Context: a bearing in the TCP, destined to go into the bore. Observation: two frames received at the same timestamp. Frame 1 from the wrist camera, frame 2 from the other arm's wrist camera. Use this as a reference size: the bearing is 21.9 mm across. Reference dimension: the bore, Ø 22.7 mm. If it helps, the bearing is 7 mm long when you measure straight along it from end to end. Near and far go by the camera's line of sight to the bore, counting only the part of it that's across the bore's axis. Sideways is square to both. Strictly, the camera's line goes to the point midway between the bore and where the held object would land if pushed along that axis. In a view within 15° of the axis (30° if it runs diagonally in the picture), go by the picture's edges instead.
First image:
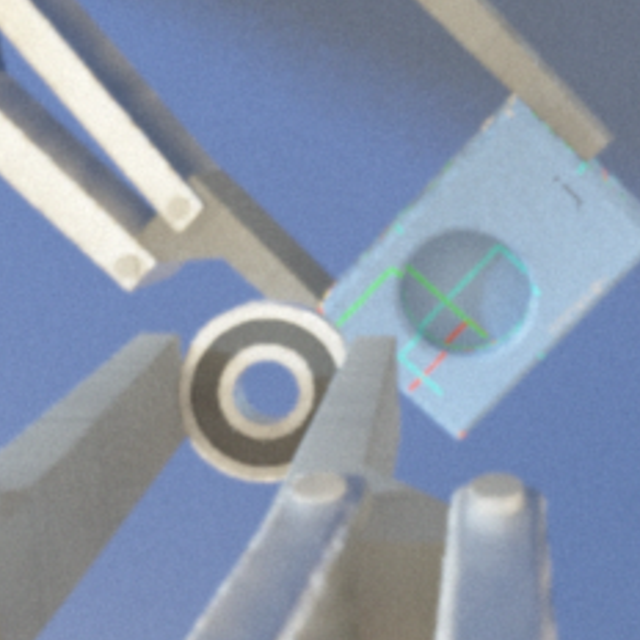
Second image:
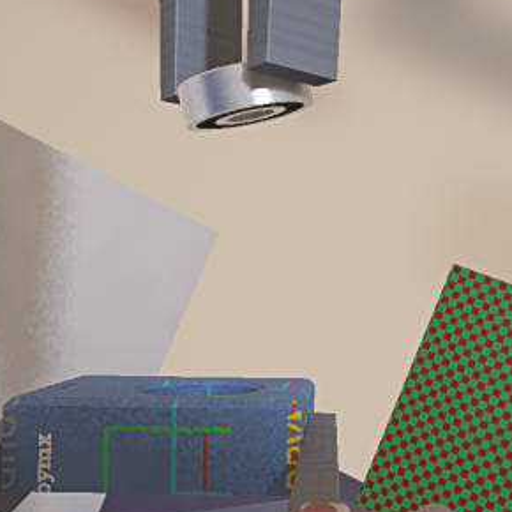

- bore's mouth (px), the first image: (465, 296)
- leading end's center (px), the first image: (275, 384)
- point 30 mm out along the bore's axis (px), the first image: (449, 360)
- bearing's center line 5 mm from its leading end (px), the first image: (268, 390)
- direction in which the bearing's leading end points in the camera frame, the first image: [-0.05, 0.04, 1.00]
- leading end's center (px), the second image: (250, 116)
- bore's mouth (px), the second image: (201, 386)
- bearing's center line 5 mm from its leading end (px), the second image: (243, 86)
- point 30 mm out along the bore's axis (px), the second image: (203, 231)
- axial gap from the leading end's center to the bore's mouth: 48.3 mm
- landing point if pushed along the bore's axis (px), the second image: (246, 401)
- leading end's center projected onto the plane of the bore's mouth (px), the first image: (343, 274)
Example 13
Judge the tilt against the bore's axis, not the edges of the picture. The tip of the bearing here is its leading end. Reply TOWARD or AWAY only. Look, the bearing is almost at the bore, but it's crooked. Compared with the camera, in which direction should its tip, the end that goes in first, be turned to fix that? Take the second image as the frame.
TOWARD
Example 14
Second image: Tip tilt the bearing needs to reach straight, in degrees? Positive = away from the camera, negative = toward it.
-4°
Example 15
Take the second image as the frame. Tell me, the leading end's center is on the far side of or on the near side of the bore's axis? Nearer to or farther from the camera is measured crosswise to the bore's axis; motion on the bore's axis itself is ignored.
near side
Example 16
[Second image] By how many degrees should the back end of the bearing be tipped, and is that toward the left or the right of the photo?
14°, toward the right.
